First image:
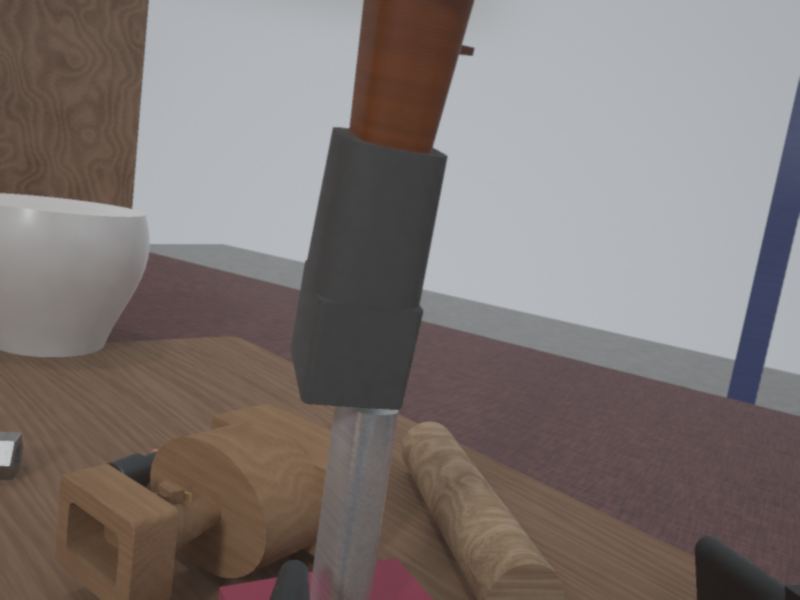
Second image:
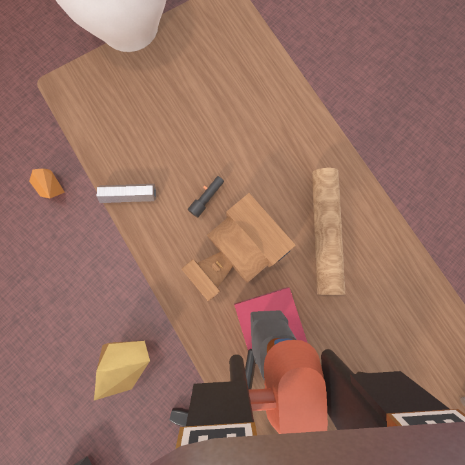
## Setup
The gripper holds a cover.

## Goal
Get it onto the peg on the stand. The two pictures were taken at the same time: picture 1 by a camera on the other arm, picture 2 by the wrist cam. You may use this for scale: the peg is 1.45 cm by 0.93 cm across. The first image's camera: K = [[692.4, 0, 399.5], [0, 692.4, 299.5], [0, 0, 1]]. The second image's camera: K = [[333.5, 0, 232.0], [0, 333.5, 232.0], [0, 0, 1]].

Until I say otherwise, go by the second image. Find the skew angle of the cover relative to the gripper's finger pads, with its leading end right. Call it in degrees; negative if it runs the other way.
0
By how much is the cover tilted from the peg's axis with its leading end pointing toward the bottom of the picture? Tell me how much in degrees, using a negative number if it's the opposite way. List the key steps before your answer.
Leading end at [266, 330]
50 mm back along its center line: [281, 362]
If it were straight, that would be at [278, 344]
The difference has a component of 18.2 px toward the bottom of the picture
At about 2.27 px/mm, that's 18.2 / 2.27 = 8.0 mm
Its back end leans asin(8.0 / 50) = 9° that way, so its leading end points toward the top of the picture
Answer: -9
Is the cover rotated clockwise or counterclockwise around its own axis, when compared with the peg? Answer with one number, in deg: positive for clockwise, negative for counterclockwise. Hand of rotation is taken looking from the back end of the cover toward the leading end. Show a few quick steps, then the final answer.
Across its leading end, its midline runs from [251, 331] to [282, 330]
Matched to the peg, that would run from [251, 335] to [281, 326]
So it's rolled about 14° clockwise
Answer: +14
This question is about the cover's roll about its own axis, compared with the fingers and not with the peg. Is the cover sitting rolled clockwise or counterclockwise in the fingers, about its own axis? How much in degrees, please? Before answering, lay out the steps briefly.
Across its leading end, its midline runs from [251, 331] to [282, 330]
Square in the fingers, that would run from [251, 331] to [282, 330]
So it's rolled about 0°
Answer: 0 degrees
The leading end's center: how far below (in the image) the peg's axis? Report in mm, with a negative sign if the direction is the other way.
-2.4
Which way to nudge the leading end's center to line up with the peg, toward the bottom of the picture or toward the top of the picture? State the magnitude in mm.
Down, 2.4 mm
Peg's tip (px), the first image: [366, 402]
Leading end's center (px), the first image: [342, 377]
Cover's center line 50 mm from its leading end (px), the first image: [391, 124]
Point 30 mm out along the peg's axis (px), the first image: [387, 252]
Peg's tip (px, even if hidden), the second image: [274, 334]
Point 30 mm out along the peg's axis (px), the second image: [281, 341]
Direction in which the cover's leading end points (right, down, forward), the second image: [-0.03, 0.00, 1.00]
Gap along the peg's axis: 3.9 mm
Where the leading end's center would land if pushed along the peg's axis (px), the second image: [266, 330]
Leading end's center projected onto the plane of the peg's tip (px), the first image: [340, 396]
